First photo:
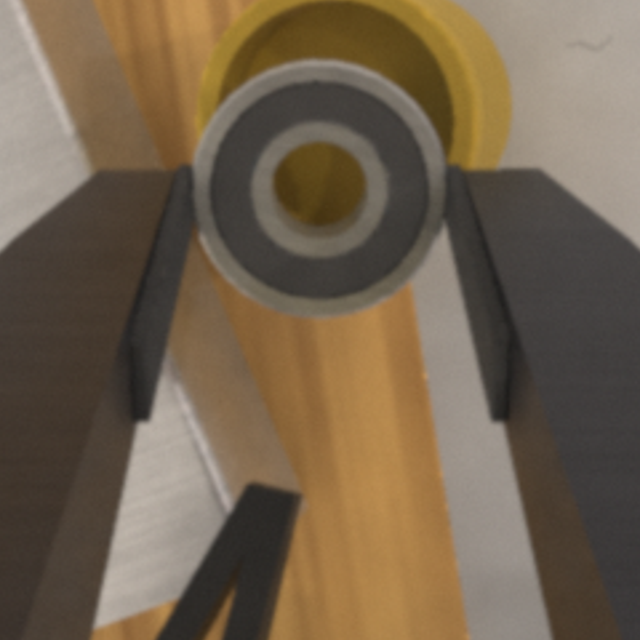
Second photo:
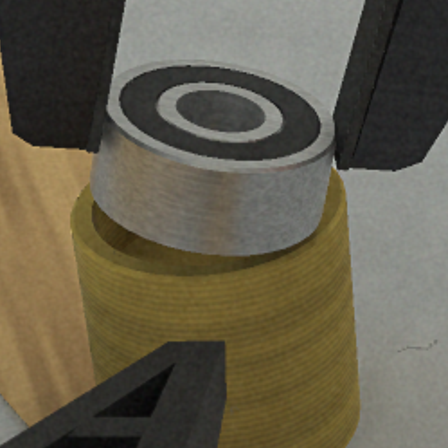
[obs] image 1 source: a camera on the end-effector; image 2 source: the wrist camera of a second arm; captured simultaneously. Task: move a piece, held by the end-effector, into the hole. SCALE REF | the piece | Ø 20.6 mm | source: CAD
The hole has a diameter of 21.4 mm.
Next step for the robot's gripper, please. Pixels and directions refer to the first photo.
Tilt the piece's back end 14 degrees to the left, pivoting on its leading end. Shift the piece 5 mm toward the top of the picture. Then guide it straight in.
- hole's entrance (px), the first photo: [332, 121]
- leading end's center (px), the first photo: [319, 180]
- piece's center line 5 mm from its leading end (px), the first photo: [319, 186]
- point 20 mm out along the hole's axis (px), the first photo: [269, 138]
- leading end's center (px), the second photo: [207, 192]
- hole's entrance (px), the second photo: [208, 200]
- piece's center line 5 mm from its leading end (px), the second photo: [215, 143]
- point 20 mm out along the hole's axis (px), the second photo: [185, 1]
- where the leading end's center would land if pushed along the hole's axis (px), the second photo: [211, 227]
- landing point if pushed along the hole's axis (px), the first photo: [329, 176]
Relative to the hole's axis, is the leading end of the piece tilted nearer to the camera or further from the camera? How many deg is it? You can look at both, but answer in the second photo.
nearer, 1 degree
